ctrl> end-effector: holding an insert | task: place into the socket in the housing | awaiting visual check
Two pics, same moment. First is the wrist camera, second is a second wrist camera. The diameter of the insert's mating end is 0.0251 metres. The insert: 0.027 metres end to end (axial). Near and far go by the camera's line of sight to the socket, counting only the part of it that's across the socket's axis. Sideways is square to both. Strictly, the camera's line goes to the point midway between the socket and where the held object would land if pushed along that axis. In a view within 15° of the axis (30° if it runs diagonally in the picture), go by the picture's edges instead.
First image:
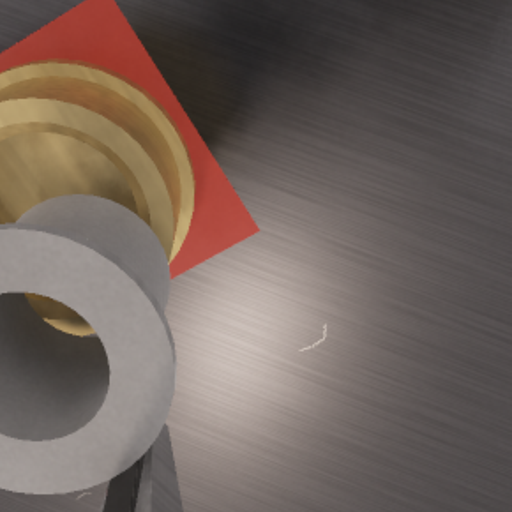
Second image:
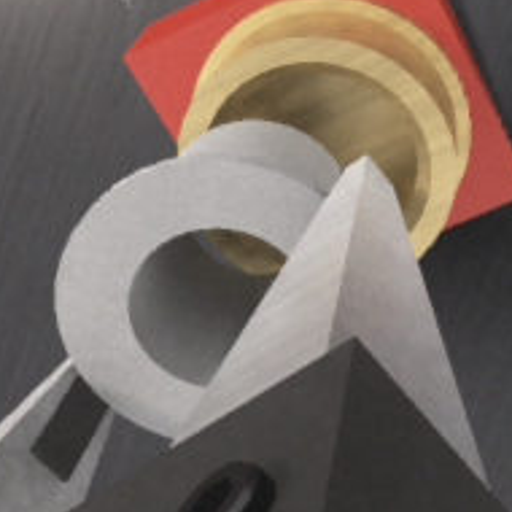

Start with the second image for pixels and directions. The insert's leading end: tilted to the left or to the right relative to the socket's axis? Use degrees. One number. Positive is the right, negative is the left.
-2
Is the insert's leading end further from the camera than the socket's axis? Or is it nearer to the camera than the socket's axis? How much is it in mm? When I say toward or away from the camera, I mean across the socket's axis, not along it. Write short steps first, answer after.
The second image: leading end at [258, 209], socket at [317, 171]
The first image: leading end at [84, 277], socket at [44, 225]
Let g be the gap along the axis, d the offset away from the second image's camera, and s the offset to the right in the second image
s ≈ -5.3 mm
In the second image it looks 7.3 mm out along the axis: 0.42 g + 0.9 d + 0.05 s = 7.3
In the first image it looks 3.7 mm out along the axis: 0.44 g - 0.21 d - 0.87 s = 3.7
Solving: g = 1.6 mm, d = 7.7 mm
Answer: Further, 7.7 mm
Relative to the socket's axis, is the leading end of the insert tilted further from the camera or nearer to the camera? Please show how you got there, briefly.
Leading end at [258, 209]
20 mm back along its center line: [232, 278]
If it were straight, that would be at [222, 287]
The difference has a component of 10.9 px nearer to the camera
At about 7.61 px/mm, that's 10.9 / 7.61 = 1.4 mm
Its rear end leans asin(1.4 / 20) = 4° that way, so its leading end points further from the camera
Answer: Further
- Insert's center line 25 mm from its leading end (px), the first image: [33, 359]
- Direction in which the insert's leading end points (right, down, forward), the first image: [0.06, -0.31, 0.95]
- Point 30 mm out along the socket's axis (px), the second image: [275, 288]
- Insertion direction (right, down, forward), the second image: [0.00, -0.36, 0.93]
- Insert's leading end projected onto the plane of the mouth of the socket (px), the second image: [260, 204]
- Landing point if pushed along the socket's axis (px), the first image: [86, 272]
